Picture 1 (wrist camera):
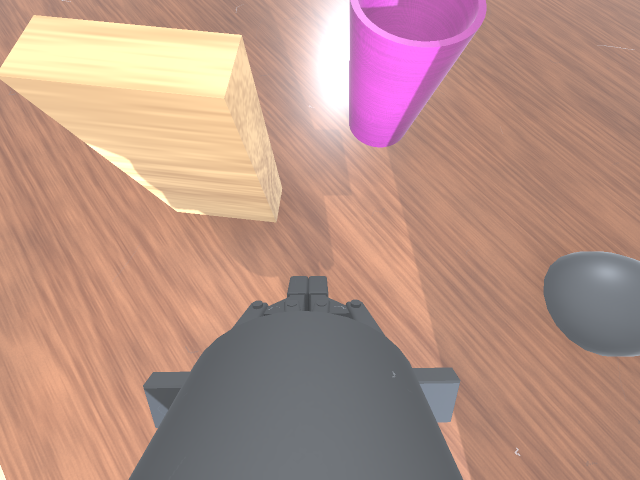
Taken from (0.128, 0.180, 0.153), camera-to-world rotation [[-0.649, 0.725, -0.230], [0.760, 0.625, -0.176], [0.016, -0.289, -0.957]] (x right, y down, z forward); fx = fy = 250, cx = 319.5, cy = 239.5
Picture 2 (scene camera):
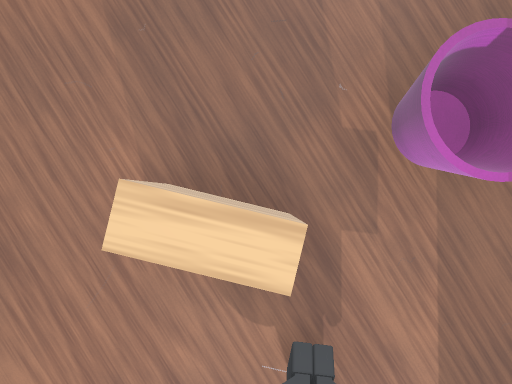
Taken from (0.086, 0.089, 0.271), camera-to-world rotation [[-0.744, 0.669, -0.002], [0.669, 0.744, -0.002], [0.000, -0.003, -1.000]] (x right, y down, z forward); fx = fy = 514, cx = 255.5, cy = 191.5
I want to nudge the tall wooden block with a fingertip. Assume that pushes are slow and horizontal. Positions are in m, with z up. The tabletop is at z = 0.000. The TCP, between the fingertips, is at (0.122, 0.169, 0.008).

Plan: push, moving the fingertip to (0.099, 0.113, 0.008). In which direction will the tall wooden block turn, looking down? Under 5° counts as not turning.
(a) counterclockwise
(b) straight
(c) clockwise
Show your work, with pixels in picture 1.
The push goes from (308, 294) to (265, 205).
In picture 1, it goes mostly up.
The center of mass is at (197, 155). Projected to the push's height, it's at (226, 194).
The push's line passes right of the center of mass.
Pushing up, right of the center of mass, turns it counterclockwise.
Answer: a
